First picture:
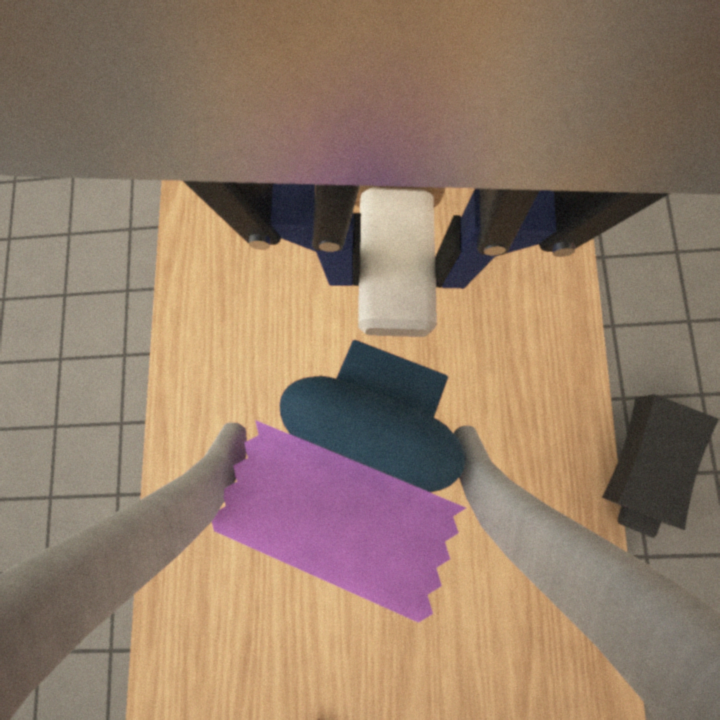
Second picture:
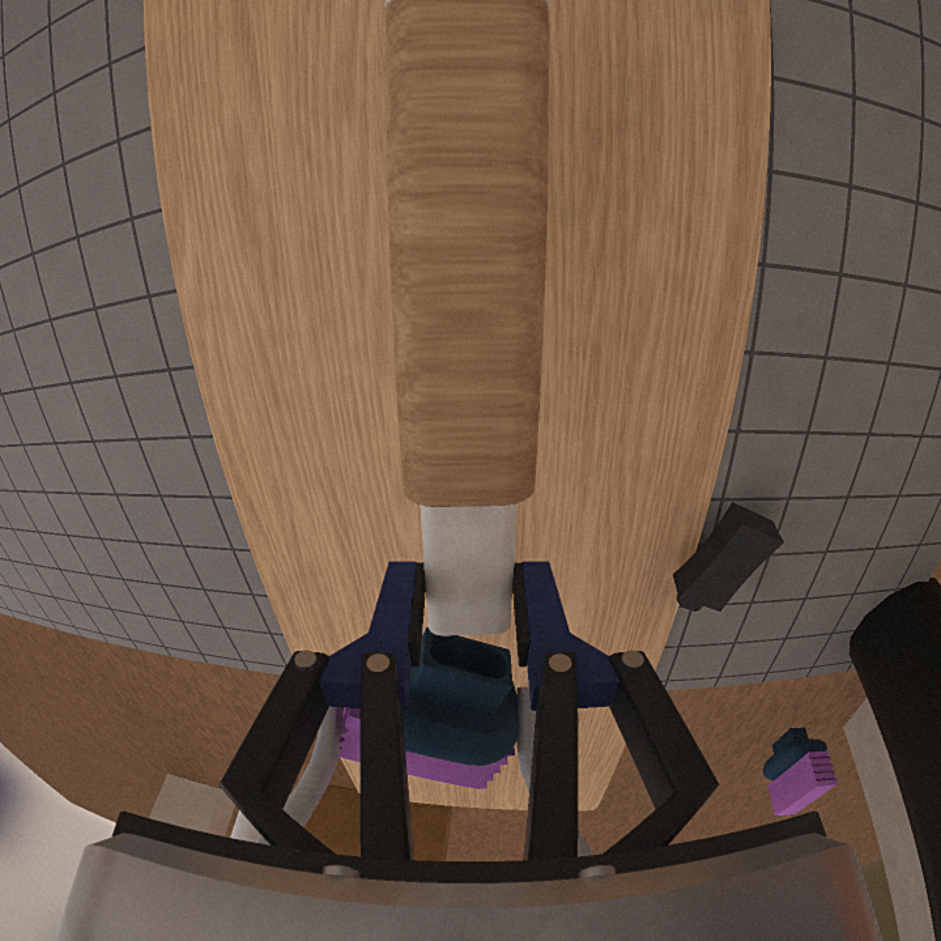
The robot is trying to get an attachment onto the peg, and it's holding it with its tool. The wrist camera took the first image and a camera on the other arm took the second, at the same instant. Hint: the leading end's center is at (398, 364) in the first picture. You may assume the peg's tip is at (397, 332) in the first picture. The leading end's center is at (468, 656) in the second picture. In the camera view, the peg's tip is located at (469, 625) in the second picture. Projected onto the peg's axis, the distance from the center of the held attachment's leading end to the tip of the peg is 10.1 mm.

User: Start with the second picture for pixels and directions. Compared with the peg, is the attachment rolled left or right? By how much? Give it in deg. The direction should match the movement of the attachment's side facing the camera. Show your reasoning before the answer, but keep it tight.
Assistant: Across its leading end, its midline runs from (424, 644) to (512, 667)
Matched to the peg, that would run from (424, 646) to (511, 665)
So it's rolled about 3° left
Answer: left, 3°
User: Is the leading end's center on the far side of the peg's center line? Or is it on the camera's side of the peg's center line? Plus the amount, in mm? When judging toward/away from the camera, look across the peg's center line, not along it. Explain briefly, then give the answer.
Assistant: The second picture: leading end at (468, 656), peg at (469, 625)
The first picture: leading end at (398, 364), peg at (397, 332)
Let g be the gap along the axis, d the offset away from the second picture's camera, and s the offset to the right in the second picture
s ≈ -0.1 mm
In the second picture it looks 9.0 mm out along the axis: 0.7 g - 0.71 d = 9.0
In the first picture it looks 8.8 mm out along the axis: 0.95 g + 0.3 d + 0.03 s = 8.8
Solving: g = 10.1 mm, d = -2.7 mm
Answer: camera's side, 2.7 mm
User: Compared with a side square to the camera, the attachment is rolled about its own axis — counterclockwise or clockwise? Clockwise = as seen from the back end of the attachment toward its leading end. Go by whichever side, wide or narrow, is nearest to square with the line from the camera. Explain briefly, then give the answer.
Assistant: Across its leading end, its midline runs from (424, 644) to (512, 667)
Square to the camera, that would run from (428, 633) to (510, 678)
So it's rolled about 20° clockwise
Answer: clockwise
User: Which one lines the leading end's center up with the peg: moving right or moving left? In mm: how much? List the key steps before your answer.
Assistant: Leading end at (468, 656), peg at (469, 625)
Gap along the axis ≈ 10.1 mm
Pushed straight on, it lands at (468, 632)
Its miss has a component of 0.4 px left
Scale that way ≈ 3.68 px/mm
Offset = 0.4 / 3.68 = 0.1 mm
Answer: right, 0.1 mm
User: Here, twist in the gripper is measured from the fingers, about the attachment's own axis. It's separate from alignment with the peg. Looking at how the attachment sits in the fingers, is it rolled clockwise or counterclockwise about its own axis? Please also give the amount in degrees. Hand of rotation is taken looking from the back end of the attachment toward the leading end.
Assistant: 0°
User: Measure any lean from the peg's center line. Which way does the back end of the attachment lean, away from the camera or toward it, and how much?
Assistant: Toward the camera, 2 degrees.
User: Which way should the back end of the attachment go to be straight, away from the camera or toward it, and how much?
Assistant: Away from the camera, 2 degrees.
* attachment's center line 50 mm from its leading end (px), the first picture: (325, 547)
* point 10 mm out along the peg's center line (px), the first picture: (397, 366)
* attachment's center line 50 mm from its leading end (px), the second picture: (416, 746)
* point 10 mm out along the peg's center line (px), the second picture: (469, 649)
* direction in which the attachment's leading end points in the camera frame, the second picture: [0.36, -0.83, -0.42]
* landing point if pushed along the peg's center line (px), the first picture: (397, 329)
